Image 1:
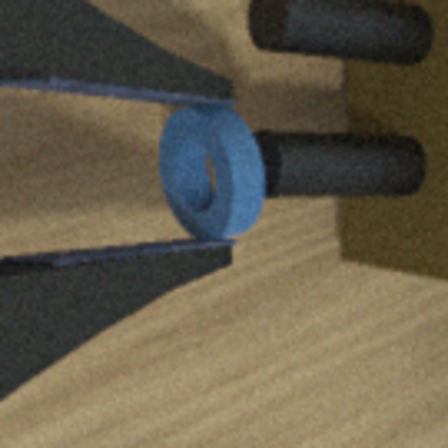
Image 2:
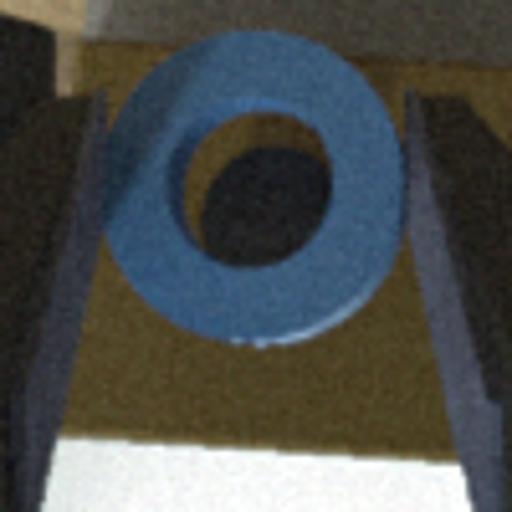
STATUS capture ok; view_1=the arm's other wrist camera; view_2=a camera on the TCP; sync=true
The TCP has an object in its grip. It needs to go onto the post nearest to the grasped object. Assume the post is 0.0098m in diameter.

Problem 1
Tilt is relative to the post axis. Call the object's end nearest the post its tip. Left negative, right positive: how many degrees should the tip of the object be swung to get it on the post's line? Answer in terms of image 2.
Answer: -10°
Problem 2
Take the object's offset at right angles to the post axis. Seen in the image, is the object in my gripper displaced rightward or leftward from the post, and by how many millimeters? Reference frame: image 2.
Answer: Leftward, 0.8 mm
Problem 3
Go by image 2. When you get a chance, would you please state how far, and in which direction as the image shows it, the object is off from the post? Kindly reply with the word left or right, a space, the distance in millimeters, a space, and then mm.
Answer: left 0.8 mm
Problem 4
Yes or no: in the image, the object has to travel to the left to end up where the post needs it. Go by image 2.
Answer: No
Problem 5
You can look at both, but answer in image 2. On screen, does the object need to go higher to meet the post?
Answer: No
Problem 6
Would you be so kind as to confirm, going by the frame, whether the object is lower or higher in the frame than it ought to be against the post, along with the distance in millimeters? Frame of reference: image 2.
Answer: Higher, 1.4 mm
